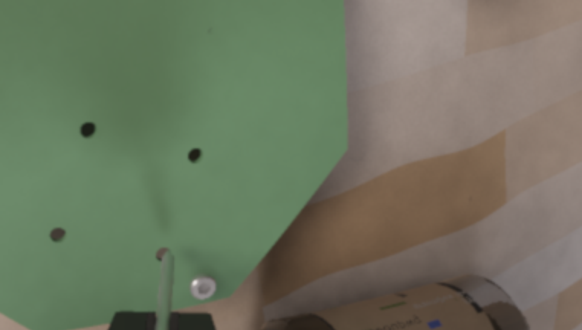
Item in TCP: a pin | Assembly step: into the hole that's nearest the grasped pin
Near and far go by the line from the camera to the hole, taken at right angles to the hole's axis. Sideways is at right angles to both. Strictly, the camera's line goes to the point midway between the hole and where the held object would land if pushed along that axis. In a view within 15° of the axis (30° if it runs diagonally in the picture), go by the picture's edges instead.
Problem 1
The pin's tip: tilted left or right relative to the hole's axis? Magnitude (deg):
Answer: Right, 16°

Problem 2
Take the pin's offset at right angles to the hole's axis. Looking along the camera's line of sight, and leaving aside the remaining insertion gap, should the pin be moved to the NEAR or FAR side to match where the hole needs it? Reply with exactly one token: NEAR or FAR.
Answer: FAR
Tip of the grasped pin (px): [169, 250]
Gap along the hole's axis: 3 mm
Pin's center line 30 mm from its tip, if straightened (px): [213, 318]
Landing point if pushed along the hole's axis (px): [165, 245]
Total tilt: 18°
